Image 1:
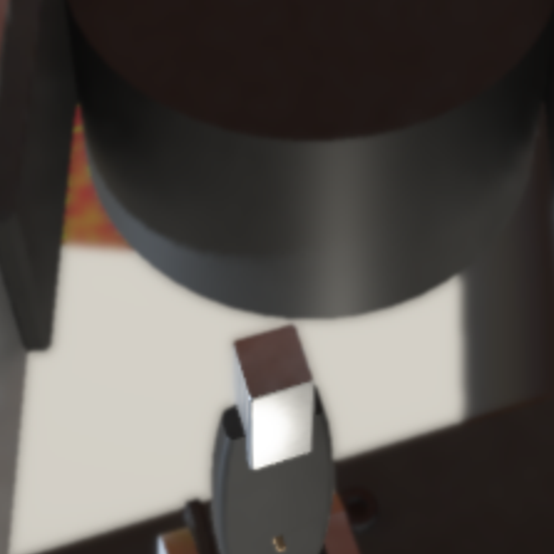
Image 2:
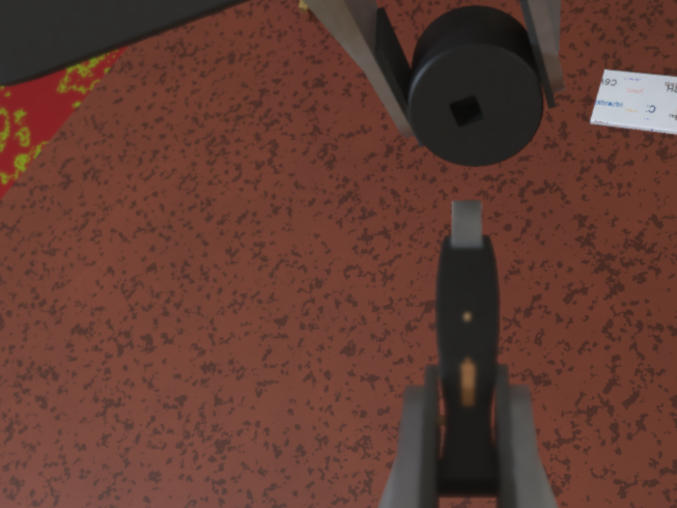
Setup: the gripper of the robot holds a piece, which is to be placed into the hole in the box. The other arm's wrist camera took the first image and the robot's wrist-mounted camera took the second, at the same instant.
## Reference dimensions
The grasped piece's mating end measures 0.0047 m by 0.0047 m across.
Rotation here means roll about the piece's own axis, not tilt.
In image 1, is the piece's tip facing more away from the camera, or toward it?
toward
